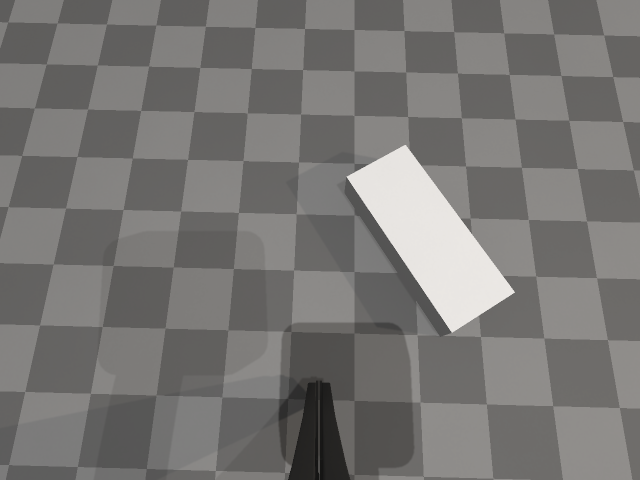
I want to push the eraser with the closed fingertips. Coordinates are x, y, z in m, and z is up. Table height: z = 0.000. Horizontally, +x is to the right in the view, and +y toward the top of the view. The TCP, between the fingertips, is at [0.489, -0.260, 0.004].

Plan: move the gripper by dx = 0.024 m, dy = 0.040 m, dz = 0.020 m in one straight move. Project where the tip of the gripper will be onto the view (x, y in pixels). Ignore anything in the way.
[412, 228]

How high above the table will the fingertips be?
0.024 m

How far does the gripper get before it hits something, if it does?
All the way

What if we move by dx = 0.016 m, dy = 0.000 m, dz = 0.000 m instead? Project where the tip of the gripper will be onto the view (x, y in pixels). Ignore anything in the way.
[378, 392]

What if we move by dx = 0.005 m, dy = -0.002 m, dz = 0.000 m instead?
[338, 400]
